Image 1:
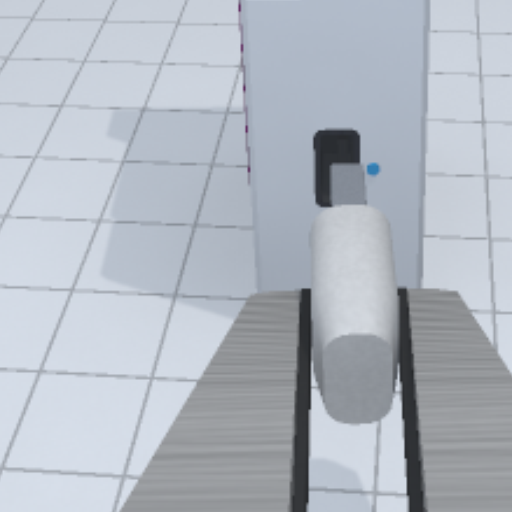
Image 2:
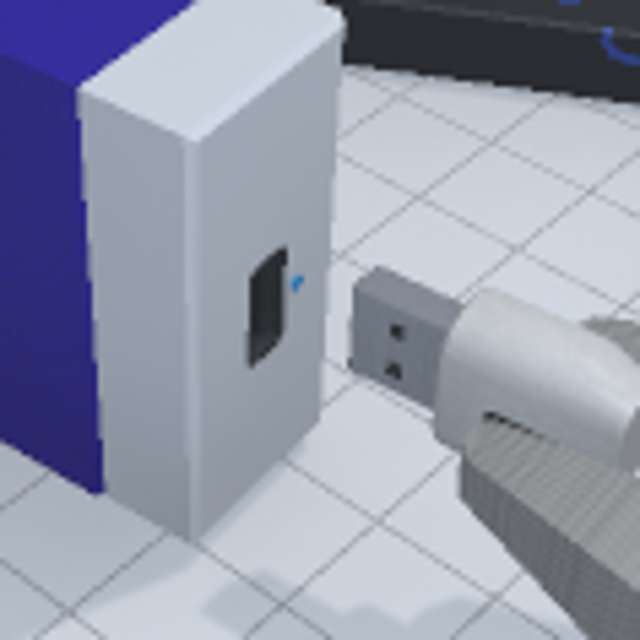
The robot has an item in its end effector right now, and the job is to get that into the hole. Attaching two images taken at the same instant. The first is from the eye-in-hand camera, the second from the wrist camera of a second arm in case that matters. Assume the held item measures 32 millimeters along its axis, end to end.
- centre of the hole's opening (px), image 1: [337, 169]
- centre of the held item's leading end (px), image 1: [347, 198]
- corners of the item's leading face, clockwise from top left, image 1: [330, 163], [363, 162], [364, 231], [332, 232]
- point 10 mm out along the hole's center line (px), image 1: [338, 213]
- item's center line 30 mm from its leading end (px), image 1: [357, 368]
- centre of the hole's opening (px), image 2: [266, 307]
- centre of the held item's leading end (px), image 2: [361, 317]
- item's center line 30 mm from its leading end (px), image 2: [619, 439]
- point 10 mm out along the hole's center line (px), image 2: [342, 345]
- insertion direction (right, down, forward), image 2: [-0.79, -0.44, 0.43]
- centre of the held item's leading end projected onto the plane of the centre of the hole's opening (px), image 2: [274, 275]
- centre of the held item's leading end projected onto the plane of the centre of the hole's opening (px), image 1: [345, 148]
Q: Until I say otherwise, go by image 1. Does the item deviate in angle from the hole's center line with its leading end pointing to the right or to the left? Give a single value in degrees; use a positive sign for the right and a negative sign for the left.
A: -1
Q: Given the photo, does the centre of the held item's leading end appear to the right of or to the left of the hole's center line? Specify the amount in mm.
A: right, 1 mm
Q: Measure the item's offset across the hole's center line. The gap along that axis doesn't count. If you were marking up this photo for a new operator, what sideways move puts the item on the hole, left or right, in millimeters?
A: Left, 1 mm
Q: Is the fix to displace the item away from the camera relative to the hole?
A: Yes
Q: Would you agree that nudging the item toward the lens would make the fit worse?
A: Yes
